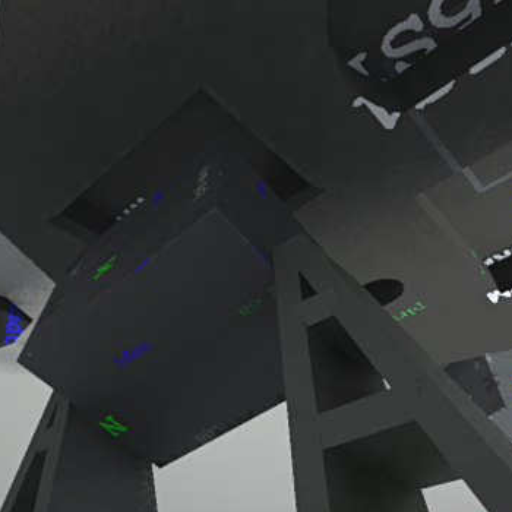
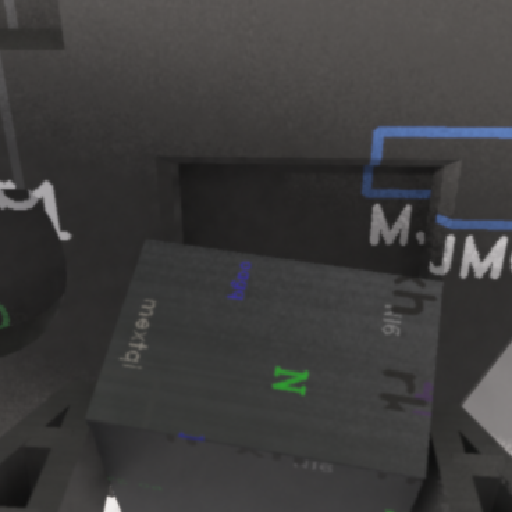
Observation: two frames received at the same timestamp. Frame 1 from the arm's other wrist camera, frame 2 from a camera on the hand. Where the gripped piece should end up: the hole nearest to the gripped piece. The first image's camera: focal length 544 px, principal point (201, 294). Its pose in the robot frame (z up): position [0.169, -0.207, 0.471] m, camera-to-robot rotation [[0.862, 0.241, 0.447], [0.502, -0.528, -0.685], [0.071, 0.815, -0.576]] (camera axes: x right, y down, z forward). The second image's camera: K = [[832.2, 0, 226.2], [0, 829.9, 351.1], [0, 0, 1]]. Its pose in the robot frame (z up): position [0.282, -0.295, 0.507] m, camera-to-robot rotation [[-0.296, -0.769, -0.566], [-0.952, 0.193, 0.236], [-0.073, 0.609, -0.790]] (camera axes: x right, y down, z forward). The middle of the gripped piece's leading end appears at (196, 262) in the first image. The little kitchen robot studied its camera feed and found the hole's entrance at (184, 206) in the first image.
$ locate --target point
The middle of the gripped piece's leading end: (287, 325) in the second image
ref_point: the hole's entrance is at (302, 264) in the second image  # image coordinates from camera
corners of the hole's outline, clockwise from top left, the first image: (58, 220), (201, 94), (312, 191), (173, 282)
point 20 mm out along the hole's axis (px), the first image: (190, 282)
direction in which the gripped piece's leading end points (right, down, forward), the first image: [0.06, -0.56, 0.82]
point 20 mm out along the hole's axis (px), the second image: (302, 337)
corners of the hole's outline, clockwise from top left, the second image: (169, 168), (446, 171), (419, 348), (181, 342)
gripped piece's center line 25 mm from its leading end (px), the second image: (255, 478)
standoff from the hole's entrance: 16.7 mm
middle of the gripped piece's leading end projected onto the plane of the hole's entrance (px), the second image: (288, 265)
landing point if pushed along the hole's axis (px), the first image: (191, 199)
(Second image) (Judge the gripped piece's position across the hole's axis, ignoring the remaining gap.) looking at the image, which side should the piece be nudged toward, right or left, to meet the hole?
right
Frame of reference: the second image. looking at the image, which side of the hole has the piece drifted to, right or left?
left
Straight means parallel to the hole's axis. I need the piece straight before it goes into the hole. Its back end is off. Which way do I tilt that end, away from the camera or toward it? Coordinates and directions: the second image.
Toward the camera.
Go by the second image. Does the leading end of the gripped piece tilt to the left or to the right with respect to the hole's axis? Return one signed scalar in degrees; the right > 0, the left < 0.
+9
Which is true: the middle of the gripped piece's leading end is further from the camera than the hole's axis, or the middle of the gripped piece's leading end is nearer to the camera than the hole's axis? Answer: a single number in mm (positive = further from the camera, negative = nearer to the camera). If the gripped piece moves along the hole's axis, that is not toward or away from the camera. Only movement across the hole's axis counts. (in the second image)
+0.2
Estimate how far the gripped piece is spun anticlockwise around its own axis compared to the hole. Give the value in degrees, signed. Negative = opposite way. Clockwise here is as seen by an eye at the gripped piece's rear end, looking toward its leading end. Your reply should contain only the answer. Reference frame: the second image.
-2
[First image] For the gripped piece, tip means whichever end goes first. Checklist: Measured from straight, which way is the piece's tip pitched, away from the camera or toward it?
The tip is pitched 21° away from the camera.
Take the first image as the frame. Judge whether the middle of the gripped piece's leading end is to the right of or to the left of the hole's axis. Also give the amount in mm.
right, 1.5 mm
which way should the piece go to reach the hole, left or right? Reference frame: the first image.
left
